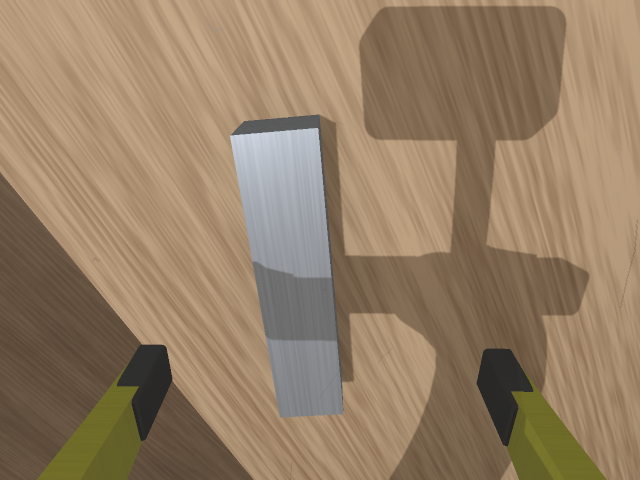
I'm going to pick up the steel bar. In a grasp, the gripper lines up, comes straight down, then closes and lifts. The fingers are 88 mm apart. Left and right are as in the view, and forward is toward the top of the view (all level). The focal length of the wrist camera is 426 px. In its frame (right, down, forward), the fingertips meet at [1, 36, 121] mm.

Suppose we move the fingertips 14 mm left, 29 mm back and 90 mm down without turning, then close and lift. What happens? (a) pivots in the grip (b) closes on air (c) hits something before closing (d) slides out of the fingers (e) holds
e

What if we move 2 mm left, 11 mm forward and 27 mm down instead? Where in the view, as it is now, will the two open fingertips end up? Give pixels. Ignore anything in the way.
[186, 280] and [452, 282]

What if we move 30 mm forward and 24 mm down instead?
[181, 231] and [469, 233]

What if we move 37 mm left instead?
[41, 361] and [348, 365]

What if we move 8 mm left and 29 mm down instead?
[175, 304] and [429, 307]
